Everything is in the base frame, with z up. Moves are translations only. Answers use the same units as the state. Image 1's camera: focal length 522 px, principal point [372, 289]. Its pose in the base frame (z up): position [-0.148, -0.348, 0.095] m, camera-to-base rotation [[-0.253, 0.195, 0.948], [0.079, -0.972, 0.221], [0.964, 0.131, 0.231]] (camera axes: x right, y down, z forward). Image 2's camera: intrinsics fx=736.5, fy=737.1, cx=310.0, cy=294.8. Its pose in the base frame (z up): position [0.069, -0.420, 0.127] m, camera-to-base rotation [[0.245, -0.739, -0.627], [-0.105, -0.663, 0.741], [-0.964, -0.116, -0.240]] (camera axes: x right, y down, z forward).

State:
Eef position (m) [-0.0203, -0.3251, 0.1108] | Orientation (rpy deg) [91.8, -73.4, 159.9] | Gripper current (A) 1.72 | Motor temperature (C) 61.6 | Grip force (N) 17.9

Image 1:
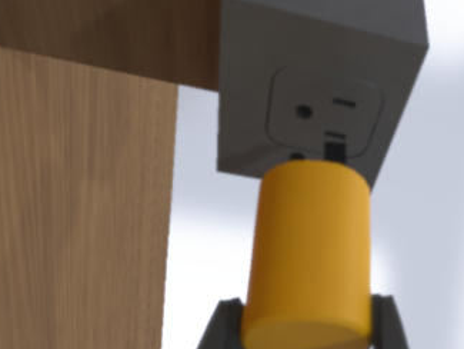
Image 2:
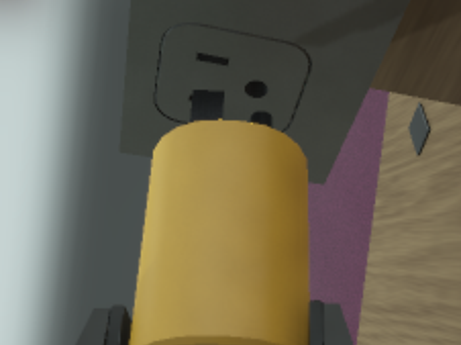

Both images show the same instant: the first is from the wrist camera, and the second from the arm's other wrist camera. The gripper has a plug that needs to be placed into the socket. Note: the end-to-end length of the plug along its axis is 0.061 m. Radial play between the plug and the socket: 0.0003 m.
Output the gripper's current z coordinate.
0.1108
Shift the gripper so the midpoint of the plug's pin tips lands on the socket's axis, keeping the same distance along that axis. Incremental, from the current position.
[-0.0042, 0.0015, 0.0003]
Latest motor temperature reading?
61.6 C
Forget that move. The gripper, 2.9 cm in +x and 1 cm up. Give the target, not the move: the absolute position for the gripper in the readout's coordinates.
[0.0087, -0.3251, 0.1208]
